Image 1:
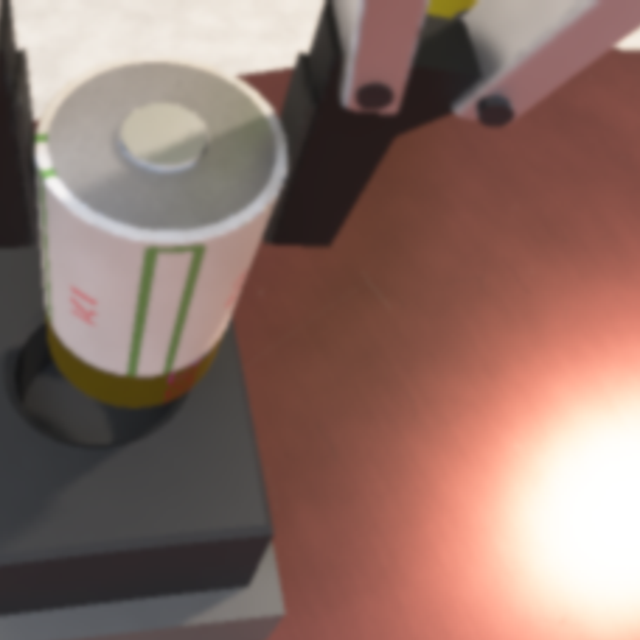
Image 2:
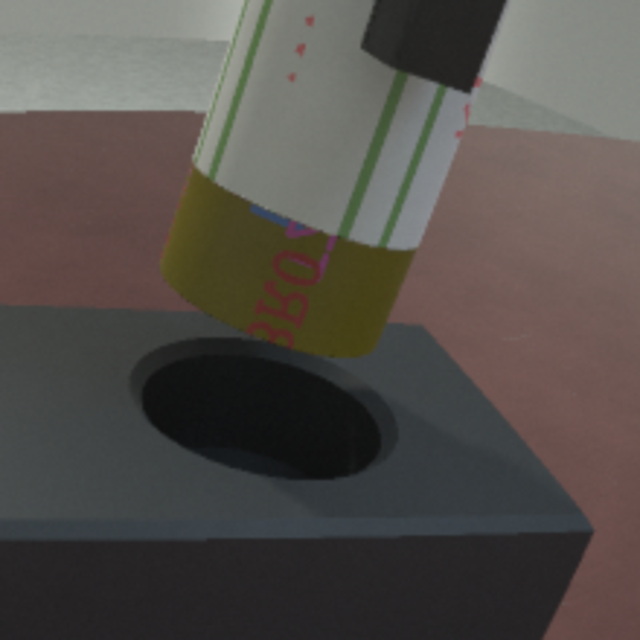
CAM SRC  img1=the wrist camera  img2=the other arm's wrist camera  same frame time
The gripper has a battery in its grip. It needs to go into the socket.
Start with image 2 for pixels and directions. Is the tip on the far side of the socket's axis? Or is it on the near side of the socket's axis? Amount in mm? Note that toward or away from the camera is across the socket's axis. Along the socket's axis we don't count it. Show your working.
Image 2: tip at (269, 302), socket at (265, 400)
Image 1: tip at (133, 330), socket at (98, 365)
Let g be the gap along the axis, d the offset away from image 2's camera, and s the offset to the right in image 2
s ≈ -2.5 mm
In image 2 it looks 13.7 mm out along the axis: 0.88 g + 0.47 d = 13.7
In image 1 it looks 6.9 mm across the axis (right is positive): 0.95 d - 0.32 s = 6.9
Solving: g = 12.1 mm, d = 6.4 mm
Answer: 6.4 mm to the far side
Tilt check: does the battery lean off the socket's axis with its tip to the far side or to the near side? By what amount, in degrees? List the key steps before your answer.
If it were straight, the battery would be seen about 67° from end-on
It's seen about 72° from end-on
Its upper end leans 72 - 67 = 5° to the far side, so its tip points to the near side
Answer: 5 deg to the near side
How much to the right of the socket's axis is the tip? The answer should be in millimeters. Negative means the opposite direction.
-2.5
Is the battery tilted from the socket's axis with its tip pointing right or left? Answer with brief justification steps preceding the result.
Tip at (269, 302)
30 mm back along its center line: (341, 103)
If it were straight, that would be at (308, 96)
The difference has a component of 33.5 px right
At about 7.57 px/mm, that's 33.5 / 7.57 = 4.4 mm
Its upper end leans asin(4.4 / 30) = 8° that way, so its tip points left
Answer: left
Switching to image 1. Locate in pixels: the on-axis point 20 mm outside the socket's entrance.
(97, 309)
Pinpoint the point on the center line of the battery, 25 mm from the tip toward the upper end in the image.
(142, 268)
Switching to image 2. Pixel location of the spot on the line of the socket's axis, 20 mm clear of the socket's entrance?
(293, 270)
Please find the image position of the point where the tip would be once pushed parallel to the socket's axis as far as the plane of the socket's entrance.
(253, 376)
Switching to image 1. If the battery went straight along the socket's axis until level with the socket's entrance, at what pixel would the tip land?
(132, 363)
